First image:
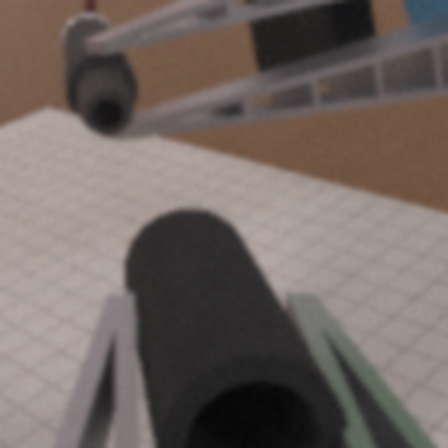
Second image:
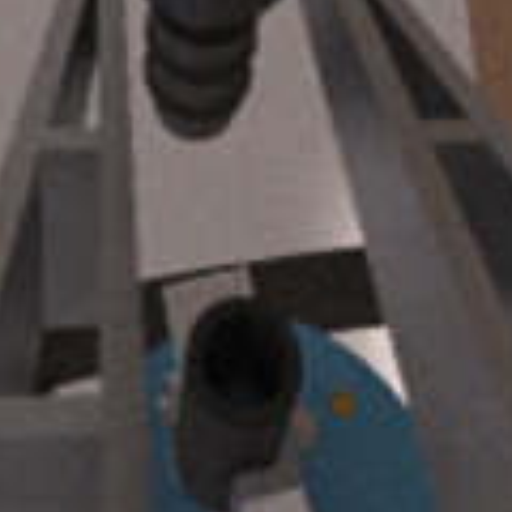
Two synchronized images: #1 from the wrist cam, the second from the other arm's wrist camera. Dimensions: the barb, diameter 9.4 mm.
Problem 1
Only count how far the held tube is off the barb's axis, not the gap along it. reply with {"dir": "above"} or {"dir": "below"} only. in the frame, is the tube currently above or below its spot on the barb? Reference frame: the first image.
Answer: {"dir": "below"}

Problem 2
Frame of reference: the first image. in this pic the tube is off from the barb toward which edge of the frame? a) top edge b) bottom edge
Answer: b

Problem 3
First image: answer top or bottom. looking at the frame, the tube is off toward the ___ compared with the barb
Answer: bottom

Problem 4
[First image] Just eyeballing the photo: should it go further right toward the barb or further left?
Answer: It should go further left.

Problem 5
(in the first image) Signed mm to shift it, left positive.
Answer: 5.6 mm

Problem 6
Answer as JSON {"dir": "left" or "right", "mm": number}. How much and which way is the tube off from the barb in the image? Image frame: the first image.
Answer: {"dir": "right", "mm": 5.6}
